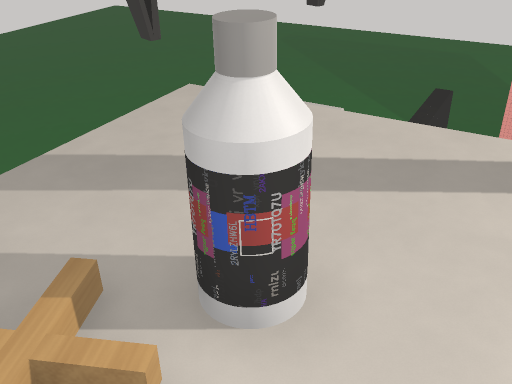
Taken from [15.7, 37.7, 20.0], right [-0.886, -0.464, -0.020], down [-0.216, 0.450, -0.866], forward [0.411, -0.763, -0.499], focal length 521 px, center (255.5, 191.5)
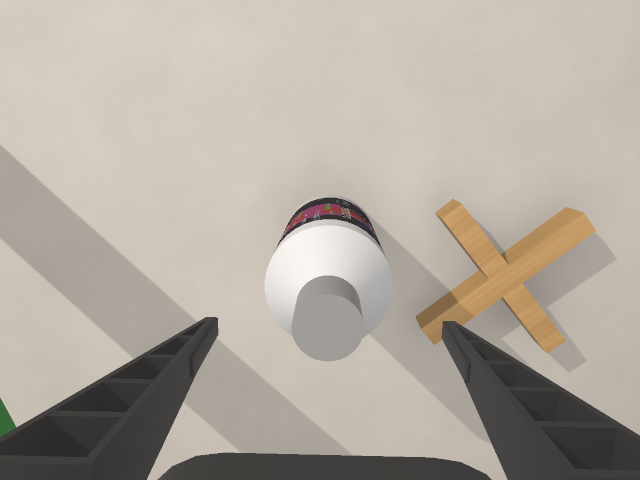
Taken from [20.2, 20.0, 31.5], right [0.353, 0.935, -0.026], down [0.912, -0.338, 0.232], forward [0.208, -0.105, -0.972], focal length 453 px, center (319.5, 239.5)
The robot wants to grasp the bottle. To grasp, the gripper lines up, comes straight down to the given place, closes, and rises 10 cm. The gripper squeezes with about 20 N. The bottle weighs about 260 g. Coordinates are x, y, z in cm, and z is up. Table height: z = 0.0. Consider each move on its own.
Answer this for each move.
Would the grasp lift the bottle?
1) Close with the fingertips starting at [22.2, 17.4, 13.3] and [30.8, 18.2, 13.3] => Yes
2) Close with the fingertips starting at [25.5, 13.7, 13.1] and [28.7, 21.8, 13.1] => Yes
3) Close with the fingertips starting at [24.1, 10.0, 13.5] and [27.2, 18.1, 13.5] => No
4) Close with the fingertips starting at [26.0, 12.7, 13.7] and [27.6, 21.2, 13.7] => Yes
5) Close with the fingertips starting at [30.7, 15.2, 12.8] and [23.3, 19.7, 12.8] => Yes
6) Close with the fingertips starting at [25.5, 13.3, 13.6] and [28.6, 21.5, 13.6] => Yes
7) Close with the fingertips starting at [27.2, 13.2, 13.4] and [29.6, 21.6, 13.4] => No
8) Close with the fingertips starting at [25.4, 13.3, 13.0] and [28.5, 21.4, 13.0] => Yes
